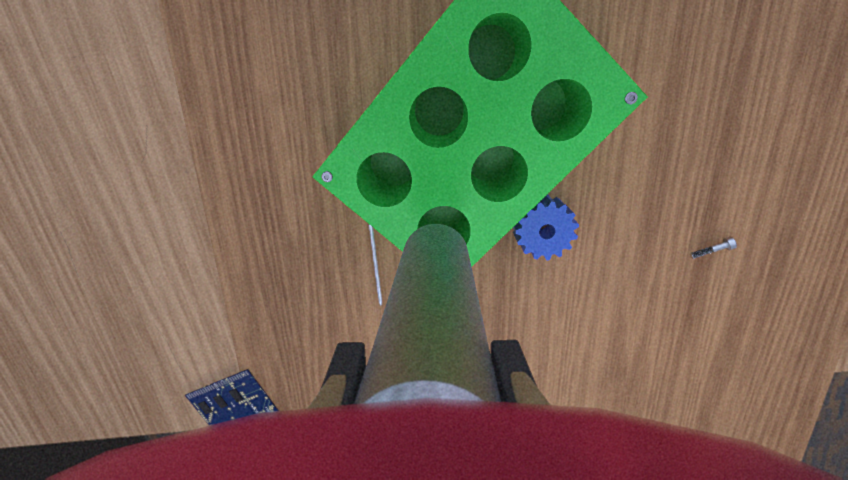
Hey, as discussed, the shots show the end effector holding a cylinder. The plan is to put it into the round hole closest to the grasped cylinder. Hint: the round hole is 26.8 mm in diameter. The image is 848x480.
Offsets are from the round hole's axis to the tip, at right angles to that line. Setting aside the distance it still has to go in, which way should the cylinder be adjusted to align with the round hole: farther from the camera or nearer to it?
Farther
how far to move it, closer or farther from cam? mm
farther, 6 mm
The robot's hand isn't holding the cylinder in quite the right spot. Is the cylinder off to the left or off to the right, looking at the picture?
It's off to the left.
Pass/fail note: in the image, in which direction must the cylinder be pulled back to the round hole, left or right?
Right
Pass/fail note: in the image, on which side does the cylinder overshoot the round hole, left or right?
Left
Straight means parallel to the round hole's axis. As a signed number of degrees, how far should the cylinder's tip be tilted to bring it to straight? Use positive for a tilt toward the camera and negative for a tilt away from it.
+6.3°
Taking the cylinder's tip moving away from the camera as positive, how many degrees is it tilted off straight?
6.3°
